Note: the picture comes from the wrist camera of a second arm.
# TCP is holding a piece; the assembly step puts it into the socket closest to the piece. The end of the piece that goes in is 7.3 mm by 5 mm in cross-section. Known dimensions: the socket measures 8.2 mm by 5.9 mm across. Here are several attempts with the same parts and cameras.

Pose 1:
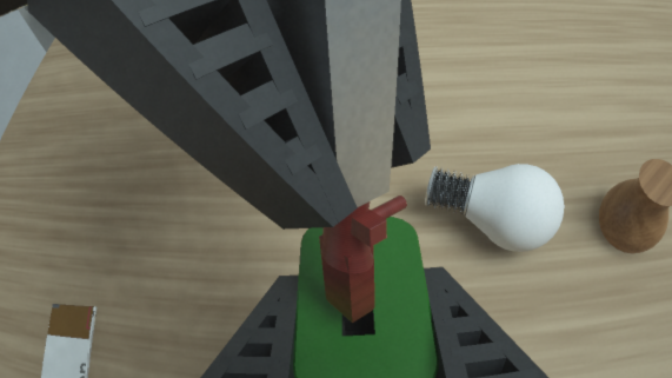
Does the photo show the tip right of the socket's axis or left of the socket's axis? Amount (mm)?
1 mm left
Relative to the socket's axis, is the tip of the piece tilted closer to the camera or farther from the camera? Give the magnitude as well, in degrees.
10° closer
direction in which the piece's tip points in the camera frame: [0.05, 0.90, 0.43]

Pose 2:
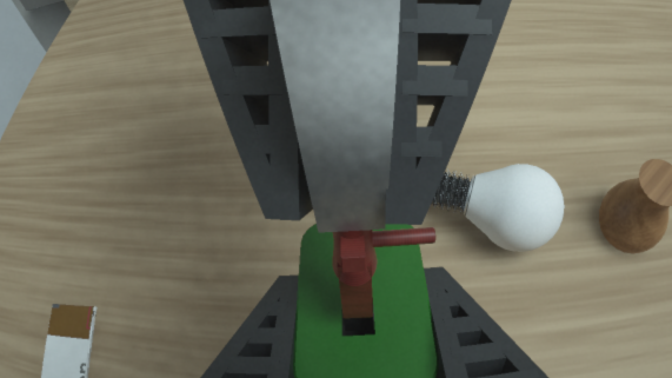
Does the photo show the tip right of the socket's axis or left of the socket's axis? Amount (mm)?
0 mm
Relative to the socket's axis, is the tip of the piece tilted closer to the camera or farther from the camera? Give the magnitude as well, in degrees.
0°
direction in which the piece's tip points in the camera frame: [0.05, 0.81, 0.59]

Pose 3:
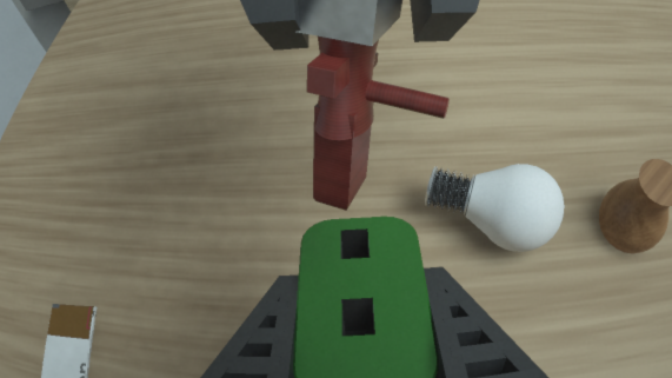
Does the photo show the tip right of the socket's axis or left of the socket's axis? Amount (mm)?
1 mm left
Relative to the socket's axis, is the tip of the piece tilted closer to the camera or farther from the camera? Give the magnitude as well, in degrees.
1° closer
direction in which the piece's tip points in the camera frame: [-0.05, 0.83, 0.55]

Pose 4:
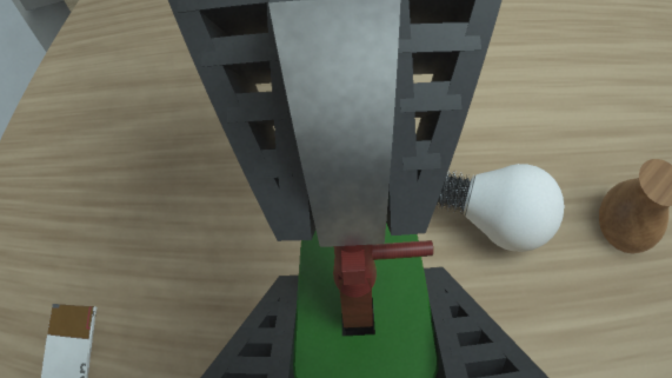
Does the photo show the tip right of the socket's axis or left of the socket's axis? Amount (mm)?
0 mm
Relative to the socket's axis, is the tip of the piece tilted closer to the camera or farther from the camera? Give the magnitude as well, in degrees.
0°
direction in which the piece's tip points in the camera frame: [0.05, 0.81, 0.58]
